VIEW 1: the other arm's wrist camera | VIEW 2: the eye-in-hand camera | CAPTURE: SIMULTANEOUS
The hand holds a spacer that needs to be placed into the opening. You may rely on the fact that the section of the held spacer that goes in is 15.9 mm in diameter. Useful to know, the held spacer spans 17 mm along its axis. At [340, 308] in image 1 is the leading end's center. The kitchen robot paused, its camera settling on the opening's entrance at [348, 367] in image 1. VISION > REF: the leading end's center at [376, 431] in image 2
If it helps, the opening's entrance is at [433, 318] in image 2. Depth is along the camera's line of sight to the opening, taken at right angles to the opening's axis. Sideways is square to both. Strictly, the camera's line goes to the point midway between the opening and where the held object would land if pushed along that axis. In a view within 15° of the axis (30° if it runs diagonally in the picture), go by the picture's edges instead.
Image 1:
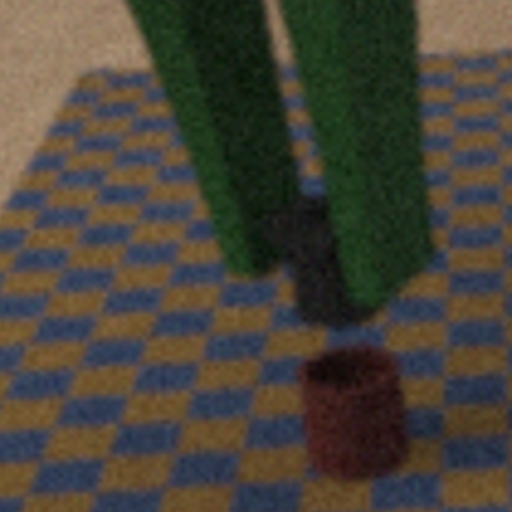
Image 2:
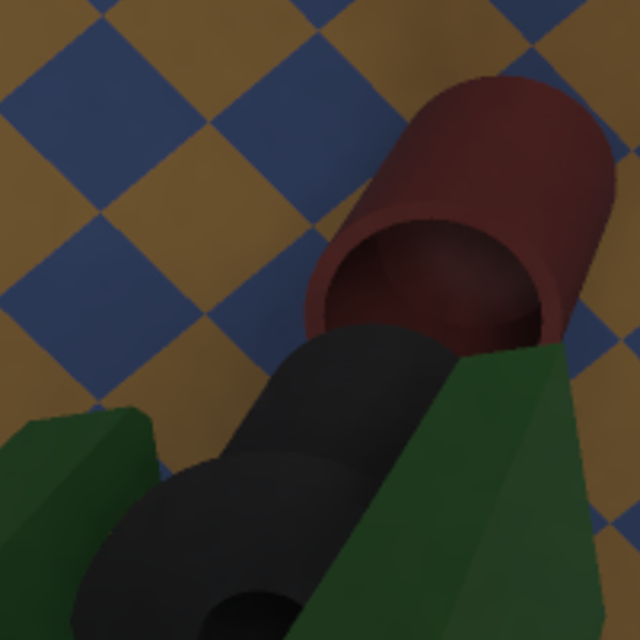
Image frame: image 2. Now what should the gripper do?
It's lined up and straight, so slide it straight in.
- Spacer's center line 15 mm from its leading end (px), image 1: [329, 230]
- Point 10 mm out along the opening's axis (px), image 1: [341, 318]
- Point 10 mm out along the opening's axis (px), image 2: [384, 412]
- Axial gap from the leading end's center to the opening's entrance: 12 mm
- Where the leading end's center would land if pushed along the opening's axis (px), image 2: [434, 318]
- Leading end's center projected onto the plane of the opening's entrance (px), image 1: [348, 367]
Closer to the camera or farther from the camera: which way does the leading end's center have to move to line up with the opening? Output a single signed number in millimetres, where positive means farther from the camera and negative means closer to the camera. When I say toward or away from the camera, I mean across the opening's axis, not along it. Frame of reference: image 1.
0
